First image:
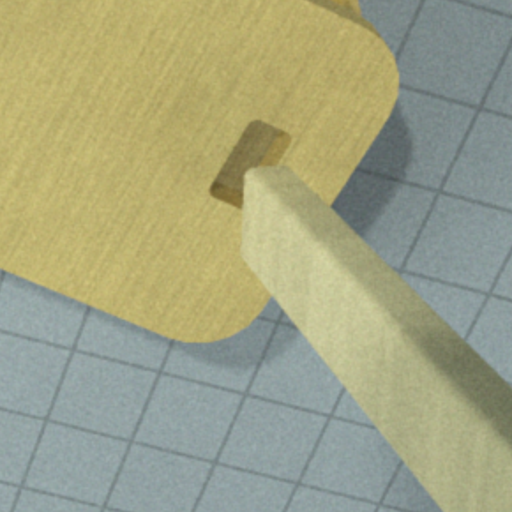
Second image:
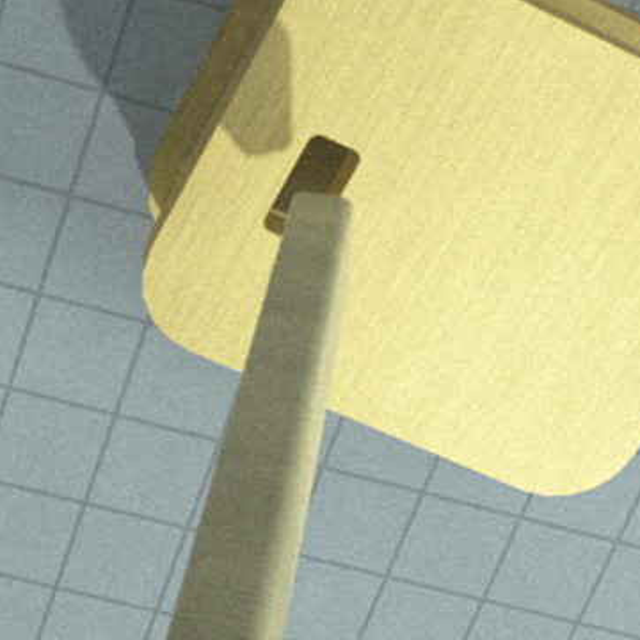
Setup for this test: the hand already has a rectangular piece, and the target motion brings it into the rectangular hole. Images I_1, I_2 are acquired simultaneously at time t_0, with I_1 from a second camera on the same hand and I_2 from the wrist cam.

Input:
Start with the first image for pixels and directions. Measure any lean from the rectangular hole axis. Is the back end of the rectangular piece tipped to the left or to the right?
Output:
right
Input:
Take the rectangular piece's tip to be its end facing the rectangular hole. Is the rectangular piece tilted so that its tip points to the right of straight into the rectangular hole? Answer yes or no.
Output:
no
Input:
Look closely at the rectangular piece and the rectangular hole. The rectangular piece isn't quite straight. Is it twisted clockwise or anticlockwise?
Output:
anticlockwise
